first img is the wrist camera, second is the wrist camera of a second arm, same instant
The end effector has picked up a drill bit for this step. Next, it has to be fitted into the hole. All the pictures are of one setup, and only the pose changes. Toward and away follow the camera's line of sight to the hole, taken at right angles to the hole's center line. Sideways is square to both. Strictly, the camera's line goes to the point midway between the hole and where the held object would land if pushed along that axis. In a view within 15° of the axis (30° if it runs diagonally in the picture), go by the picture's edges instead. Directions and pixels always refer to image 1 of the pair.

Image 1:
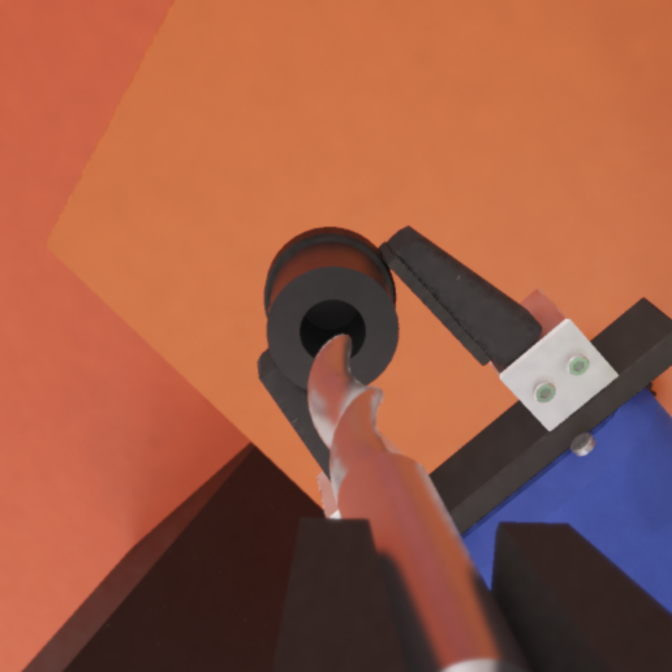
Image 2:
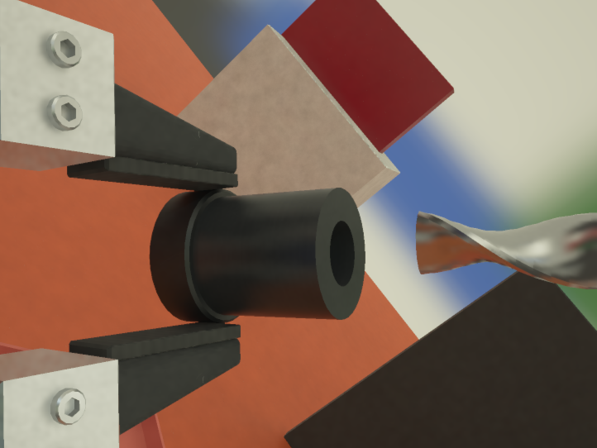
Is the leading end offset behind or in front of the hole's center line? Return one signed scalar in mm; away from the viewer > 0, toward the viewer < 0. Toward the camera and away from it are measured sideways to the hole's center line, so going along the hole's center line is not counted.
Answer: 1

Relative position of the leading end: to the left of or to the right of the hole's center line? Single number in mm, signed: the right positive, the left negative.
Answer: -1

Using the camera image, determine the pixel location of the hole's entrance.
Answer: (332, 332)

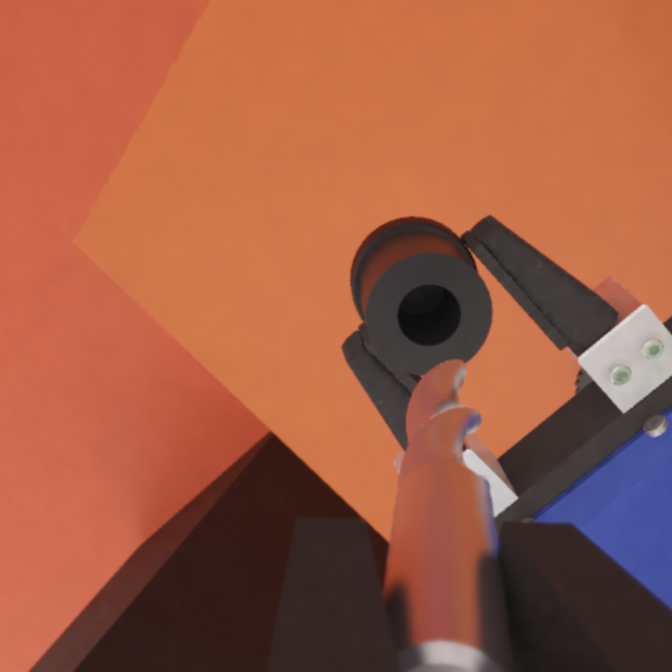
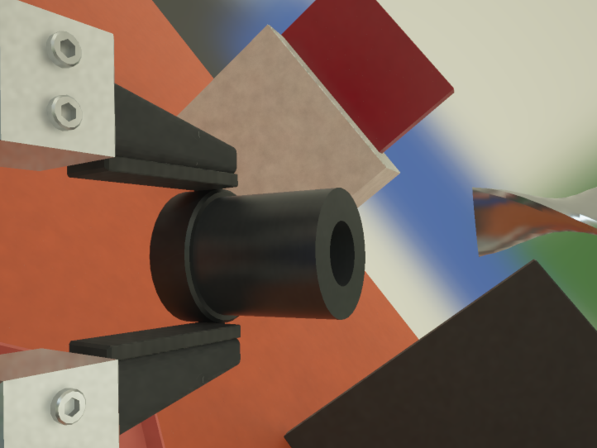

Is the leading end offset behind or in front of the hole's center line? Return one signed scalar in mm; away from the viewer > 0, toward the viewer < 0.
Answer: 5

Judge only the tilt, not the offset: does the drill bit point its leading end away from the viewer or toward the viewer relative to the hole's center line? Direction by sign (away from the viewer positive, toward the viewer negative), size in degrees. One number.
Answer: 6

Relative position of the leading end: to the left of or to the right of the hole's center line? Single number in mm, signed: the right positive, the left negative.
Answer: -3

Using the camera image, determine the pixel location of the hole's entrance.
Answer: (429, 315)

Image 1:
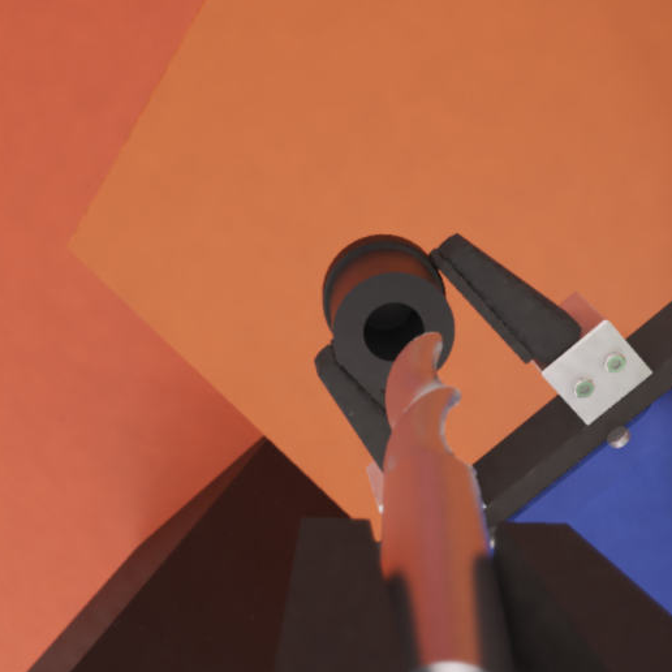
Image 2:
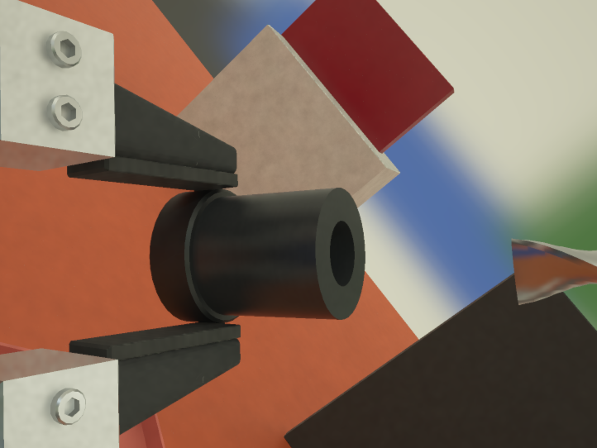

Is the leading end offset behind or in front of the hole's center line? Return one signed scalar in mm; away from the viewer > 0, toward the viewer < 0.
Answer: -2

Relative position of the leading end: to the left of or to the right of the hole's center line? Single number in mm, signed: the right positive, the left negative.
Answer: 3

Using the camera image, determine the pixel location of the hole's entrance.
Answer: (393, 332)

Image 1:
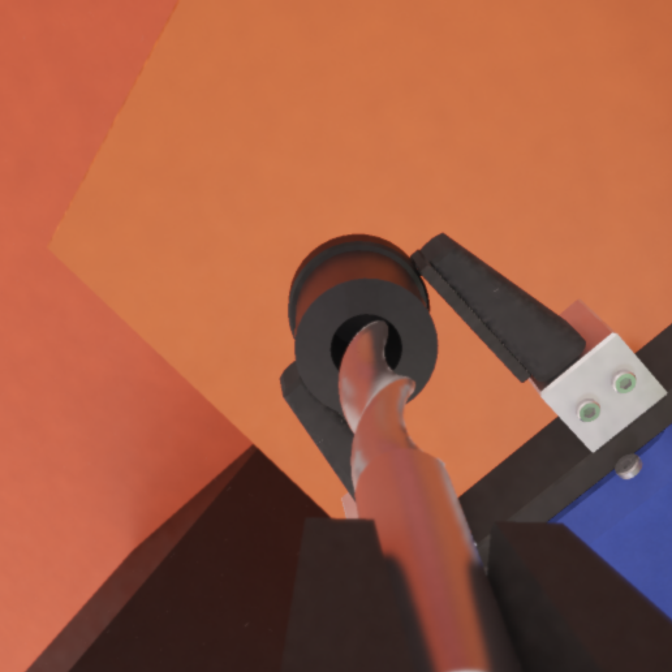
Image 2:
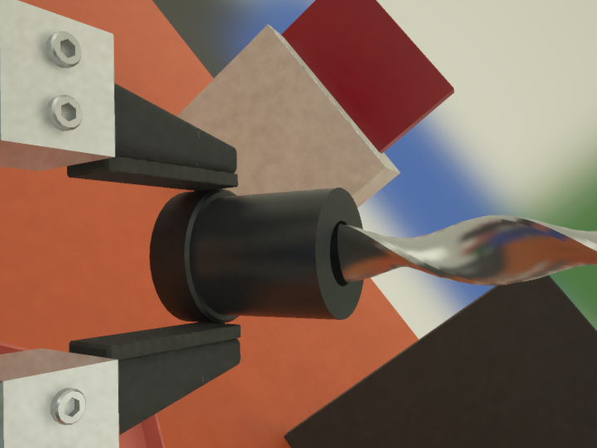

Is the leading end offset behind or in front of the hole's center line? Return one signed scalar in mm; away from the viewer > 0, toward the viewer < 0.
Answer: 0

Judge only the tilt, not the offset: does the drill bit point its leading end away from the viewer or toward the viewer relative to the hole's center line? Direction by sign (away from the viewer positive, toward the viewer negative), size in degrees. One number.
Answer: -2

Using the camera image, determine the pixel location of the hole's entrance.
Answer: (366, 349)
